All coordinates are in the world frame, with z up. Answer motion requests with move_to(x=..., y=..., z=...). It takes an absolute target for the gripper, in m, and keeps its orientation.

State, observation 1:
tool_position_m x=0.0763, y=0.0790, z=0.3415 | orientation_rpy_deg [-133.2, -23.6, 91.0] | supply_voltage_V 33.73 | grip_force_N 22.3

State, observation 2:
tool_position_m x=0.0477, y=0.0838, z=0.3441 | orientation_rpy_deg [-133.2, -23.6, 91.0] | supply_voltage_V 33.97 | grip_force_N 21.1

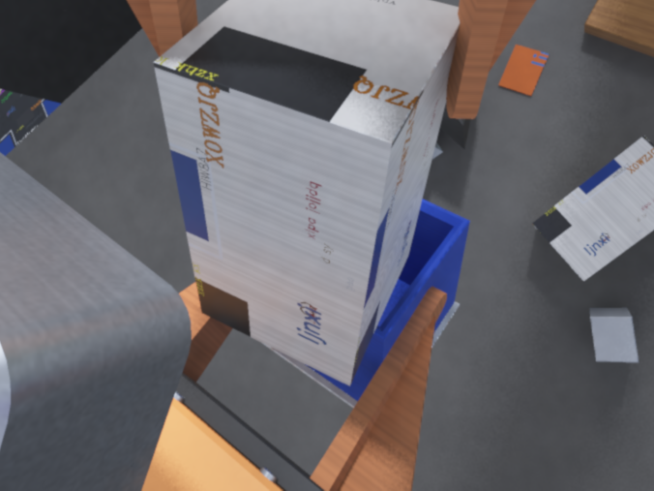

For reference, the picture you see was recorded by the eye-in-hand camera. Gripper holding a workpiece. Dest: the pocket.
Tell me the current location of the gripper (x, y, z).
x=0.0477, y=0.0838, z=0.3441
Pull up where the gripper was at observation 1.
x=0.0763, y=0.0790, z=0.3415
